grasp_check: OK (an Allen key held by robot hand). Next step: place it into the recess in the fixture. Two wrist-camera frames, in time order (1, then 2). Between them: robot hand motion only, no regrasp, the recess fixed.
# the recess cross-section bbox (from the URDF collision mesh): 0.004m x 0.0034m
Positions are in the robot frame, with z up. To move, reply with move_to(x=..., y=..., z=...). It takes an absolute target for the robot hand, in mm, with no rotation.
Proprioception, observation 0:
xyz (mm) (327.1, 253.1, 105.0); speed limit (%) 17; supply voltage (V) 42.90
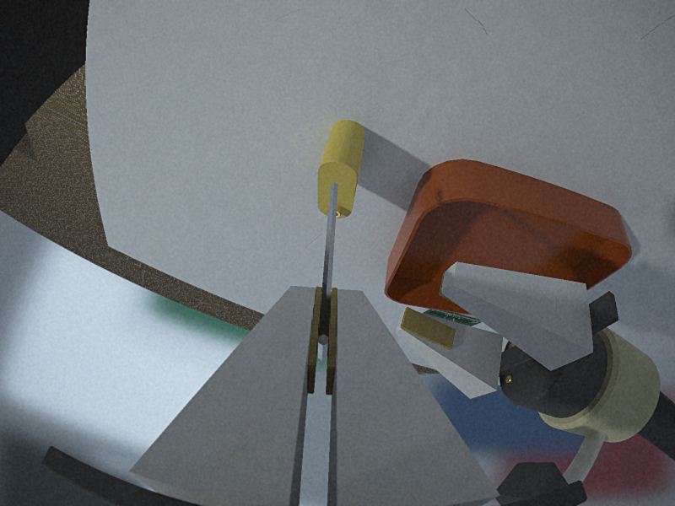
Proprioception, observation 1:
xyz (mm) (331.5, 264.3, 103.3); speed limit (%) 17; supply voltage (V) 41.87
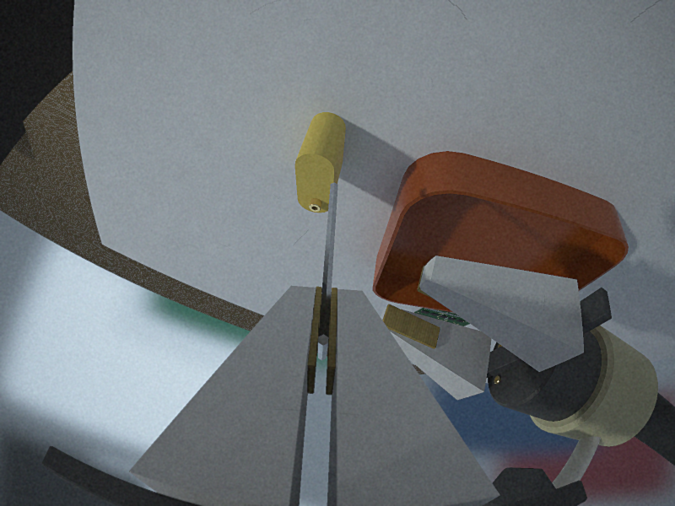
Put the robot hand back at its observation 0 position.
move_to(x=327.1, y=253.1, z=105.0)
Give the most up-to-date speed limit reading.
17%
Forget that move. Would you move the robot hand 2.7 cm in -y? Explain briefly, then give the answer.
Now at (331.5, 264.3, 103.3)
Move by (0.0, -27.0, 0.0)
x: 331.5 + 0.0 = 331.5
y: 264.3 - 27.0 = 237.3
z: 103.3 + 0.0 = 103.3
Final answer: move_to(x=331.5, y=237.3, z=103.3)
